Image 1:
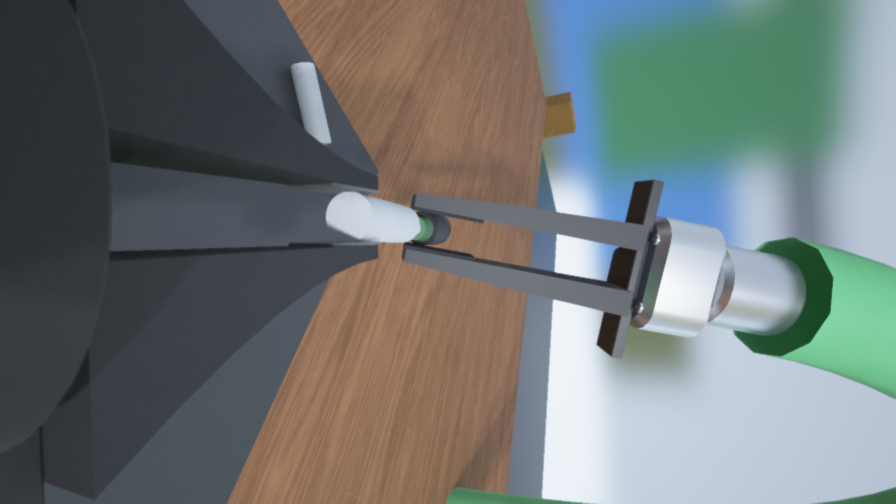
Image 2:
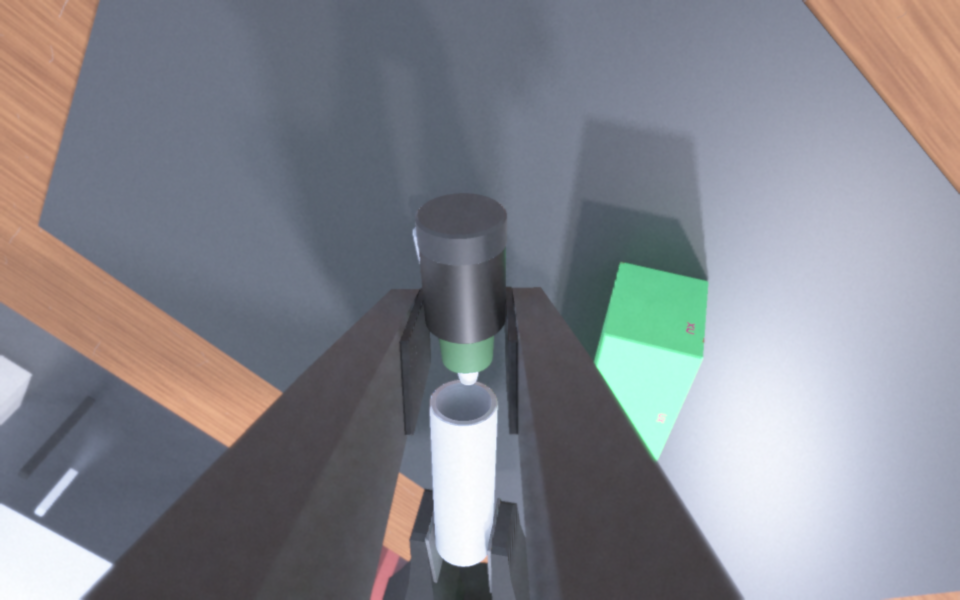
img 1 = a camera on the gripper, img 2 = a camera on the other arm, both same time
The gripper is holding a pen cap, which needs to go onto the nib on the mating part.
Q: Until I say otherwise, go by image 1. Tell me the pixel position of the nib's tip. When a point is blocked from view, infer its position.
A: (409, 227)

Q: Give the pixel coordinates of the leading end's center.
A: (402, 224)

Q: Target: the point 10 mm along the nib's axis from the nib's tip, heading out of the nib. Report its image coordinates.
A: (401, 227)

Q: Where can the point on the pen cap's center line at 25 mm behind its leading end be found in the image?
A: (381, 221)

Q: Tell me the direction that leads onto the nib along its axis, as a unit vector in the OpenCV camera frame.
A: [0.25, -0.05, 0.97]

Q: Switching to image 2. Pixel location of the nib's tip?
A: (468, 379)

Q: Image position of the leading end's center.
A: (463, 401)

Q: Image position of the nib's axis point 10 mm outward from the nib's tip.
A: (469, 409)

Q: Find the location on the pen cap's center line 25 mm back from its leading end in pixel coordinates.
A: (463, 472)

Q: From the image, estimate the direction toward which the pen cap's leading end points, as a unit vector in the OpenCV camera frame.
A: [0.01, -0.83, -0.56]

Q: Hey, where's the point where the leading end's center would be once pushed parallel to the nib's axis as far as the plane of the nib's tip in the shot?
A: (462, 376)

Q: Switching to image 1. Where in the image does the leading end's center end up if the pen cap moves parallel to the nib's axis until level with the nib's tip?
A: (408, 224)

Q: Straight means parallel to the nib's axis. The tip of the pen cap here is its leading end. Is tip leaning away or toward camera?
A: away

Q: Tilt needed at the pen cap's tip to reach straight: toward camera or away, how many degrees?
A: Toward, 3°

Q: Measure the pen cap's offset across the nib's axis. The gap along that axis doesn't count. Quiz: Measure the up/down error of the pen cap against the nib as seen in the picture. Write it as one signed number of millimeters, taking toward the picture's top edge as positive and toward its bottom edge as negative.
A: +1.5 mm

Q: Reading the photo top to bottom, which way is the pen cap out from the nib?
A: Toward the top

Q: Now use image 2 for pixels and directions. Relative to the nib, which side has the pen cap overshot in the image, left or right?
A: Left

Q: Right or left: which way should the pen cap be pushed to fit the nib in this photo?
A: It should be pushed to the right.
